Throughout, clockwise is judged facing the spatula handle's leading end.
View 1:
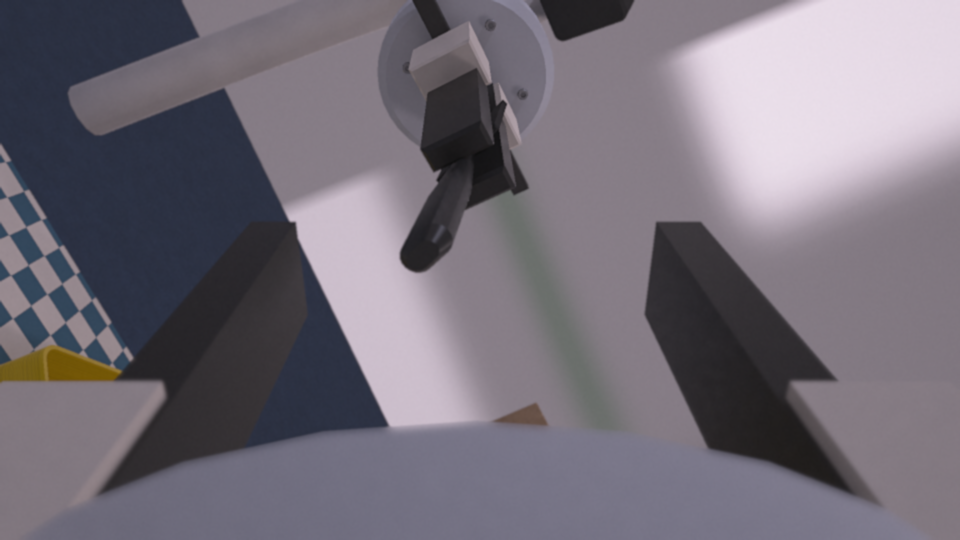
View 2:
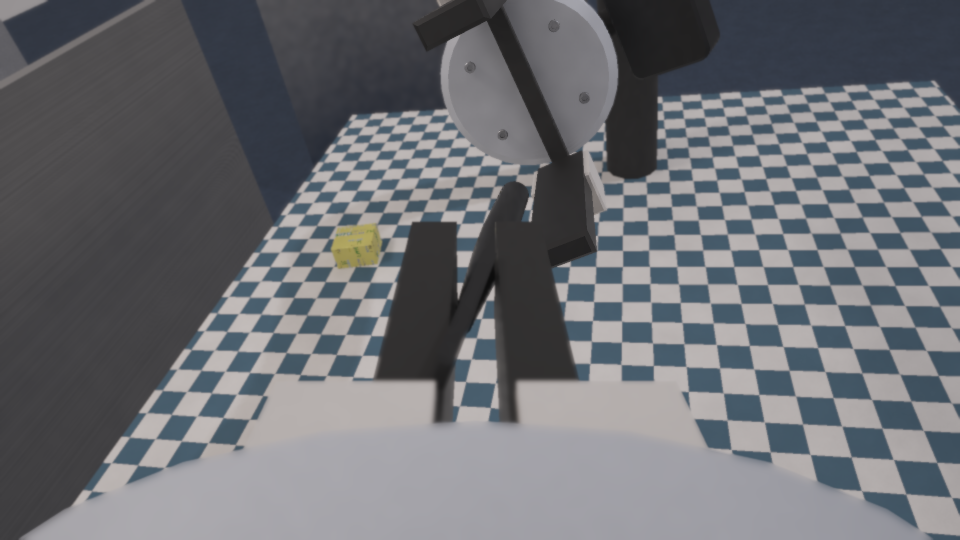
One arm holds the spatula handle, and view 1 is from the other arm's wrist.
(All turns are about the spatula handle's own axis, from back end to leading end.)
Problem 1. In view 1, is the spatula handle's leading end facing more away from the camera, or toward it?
toward
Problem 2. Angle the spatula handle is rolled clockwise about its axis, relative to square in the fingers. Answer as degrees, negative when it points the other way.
-20
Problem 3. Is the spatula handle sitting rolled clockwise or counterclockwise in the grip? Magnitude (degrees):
counterclockwise, 20°
